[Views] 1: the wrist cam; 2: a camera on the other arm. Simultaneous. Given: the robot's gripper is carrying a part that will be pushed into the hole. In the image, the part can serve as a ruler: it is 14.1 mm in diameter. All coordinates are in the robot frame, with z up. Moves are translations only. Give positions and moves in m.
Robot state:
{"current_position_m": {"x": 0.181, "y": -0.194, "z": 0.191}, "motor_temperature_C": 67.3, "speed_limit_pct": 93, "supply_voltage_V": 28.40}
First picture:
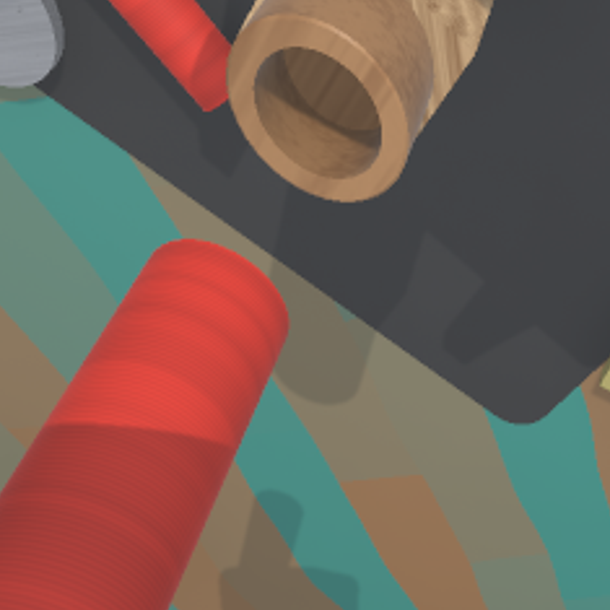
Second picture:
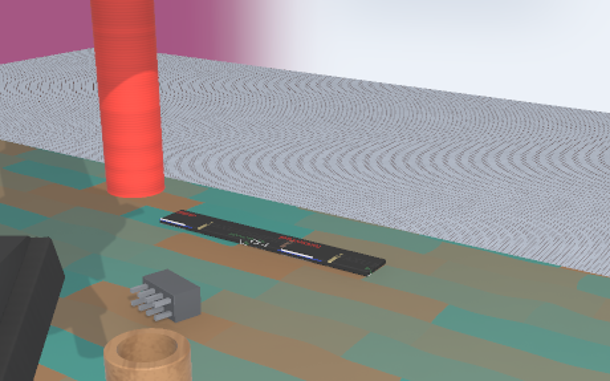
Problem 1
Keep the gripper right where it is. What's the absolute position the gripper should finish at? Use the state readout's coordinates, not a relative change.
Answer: {"x": 0.181, "y": -0.194, "z": 0.191}

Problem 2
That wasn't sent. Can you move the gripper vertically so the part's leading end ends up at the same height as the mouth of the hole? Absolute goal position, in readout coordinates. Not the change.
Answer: {"x": 0.181, "y": -0.194, "z": 0.147}
